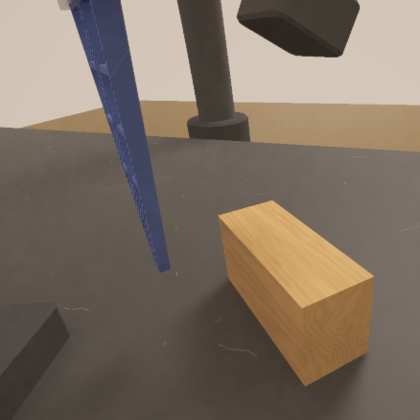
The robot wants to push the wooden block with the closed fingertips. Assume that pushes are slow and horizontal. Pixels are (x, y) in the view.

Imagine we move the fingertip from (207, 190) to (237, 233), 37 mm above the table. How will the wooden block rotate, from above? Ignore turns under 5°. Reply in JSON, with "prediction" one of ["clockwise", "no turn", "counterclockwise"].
{"prediction": "counterclockwise"}
